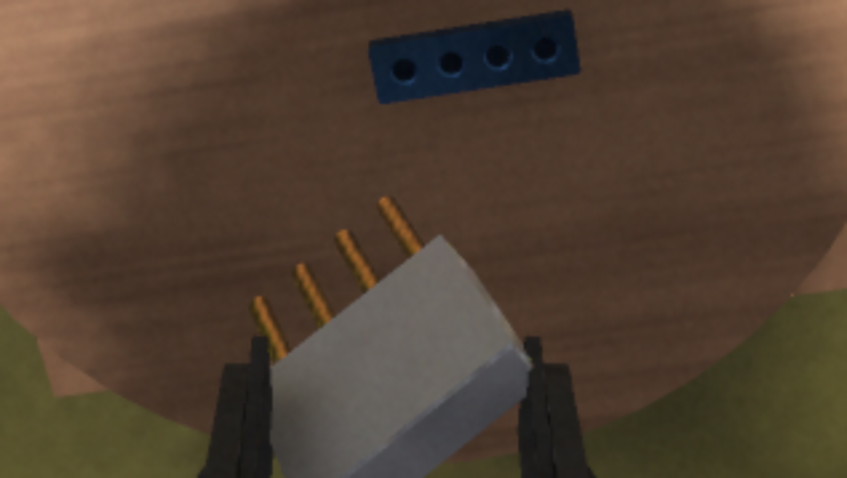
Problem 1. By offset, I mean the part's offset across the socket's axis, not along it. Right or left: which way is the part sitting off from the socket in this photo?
left

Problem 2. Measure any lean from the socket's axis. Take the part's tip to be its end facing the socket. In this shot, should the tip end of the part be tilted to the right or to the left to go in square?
It should be tilted to the right.

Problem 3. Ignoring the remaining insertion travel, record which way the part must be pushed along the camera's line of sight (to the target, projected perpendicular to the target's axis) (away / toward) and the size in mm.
Toward, 10.4 mm

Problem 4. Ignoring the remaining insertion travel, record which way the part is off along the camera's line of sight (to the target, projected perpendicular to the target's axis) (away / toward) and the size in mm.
Away, 10.4 mm

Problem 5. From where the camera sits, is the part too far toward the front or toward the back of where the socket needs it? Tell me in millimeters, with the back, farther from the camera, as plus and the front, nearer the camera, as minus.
+10.4 mm

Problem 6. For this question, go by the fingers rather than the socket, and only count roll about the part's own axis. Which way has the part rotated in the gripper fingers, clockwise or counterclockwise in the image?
Counterclockwise

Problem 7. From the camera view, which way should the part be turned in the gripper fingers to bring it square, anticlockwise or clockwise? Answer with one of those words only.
clockwise

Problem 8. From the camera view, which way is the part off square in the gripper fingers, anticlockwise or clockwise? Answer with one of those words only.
anticlockwise

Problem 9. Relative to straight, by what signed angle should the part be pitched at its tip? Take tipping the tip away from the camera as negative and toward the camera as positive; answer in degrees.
-7°

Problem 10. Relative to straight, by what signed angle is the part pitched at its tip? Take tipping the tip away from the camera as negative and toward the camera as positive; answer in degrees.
+7°

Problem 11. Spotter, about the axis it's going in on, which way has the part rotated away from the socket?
Counterclockwise

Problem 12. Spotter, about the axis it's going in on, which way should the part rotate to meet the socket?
Clockwise
